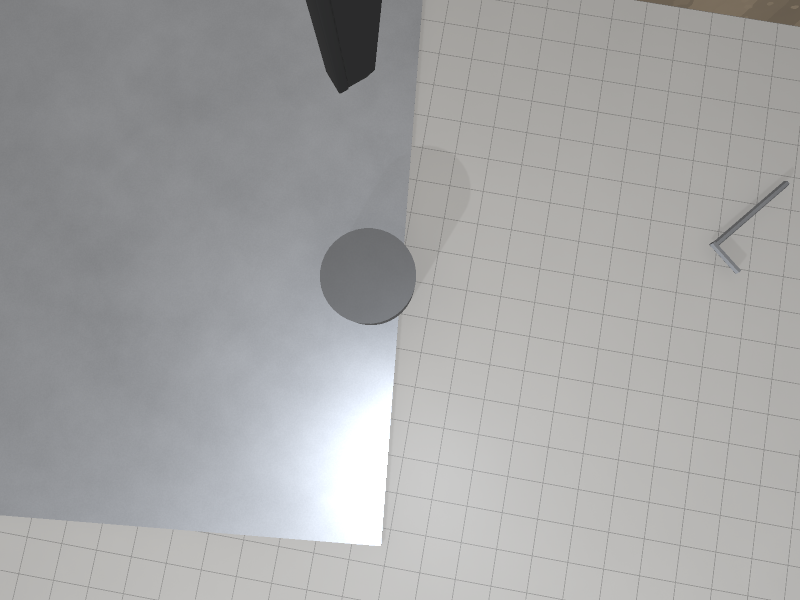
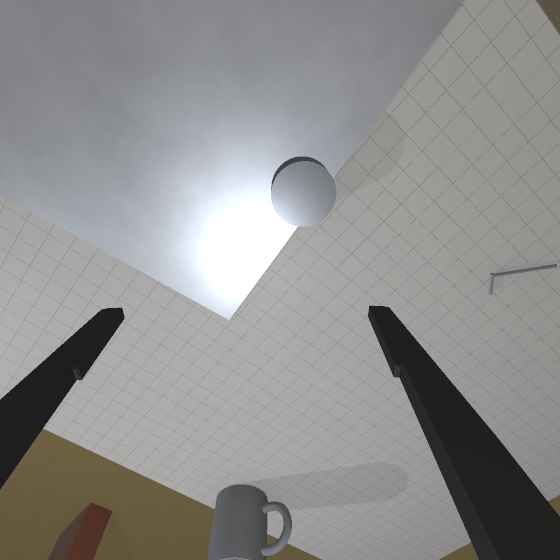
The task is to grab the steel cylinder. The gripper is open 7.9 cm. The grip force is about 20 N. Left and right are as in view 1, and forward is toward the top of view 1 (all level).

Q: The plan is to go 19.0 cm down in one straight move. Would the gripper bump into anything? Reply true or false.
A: true
